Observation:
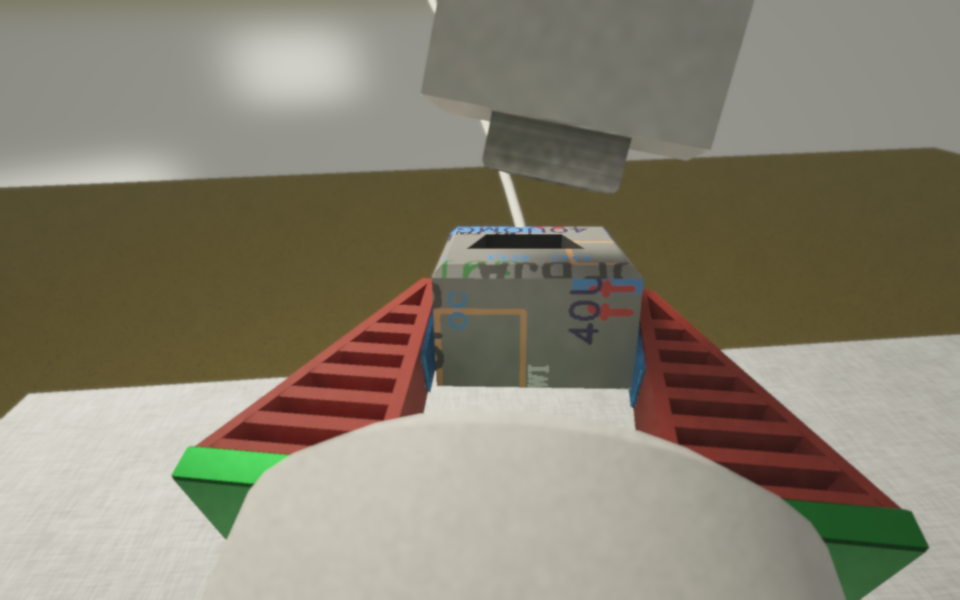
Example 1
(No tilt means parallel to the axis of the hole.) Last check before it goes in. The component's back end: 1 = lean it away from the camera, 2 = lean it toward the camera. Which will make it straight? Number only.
2

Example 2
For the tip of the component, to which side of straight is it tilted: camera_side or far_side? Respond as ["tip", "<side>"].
["tip", "camera_side"]

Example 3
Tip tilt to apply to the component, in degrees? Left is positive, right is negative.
-12°

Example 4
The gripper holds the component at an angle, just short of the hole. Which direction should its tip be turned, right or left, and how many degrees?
Right, 12 degrees

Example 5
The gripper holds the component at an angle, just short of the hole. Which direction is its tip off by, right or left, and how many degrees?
Left, 12 degrees

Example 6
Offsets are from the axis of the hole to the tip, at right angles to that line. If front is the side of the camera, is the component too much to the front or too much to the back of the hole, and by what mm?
Too much to the front, 13.2 mm.

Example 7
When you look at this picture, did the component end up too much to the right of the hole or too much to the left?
right

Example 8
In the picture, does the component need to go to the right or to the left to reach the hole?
It needs to go to the left.
